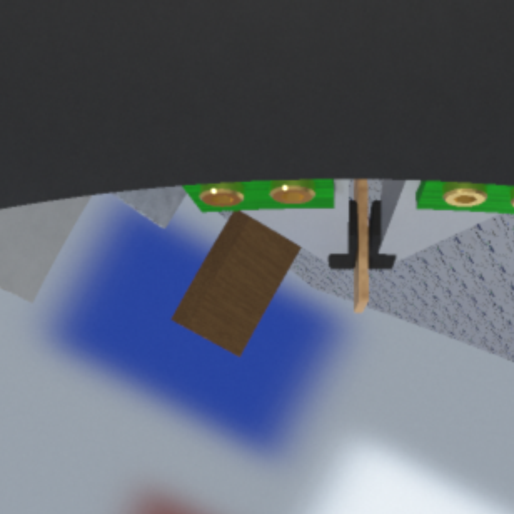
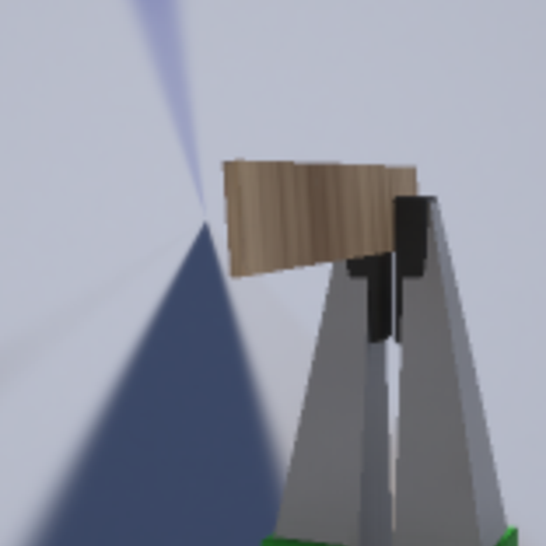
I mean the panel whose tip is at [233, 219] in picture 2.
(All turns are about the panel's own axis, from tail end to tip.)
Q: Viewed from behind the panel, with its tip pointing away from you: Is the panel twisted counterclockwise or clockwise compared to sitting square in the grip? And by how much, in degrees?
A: clockwise, 3 degrees

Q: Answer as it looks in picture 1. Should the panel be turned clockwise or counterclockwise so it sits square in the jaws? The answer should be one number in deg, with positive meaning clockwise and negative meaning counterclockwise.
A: -3
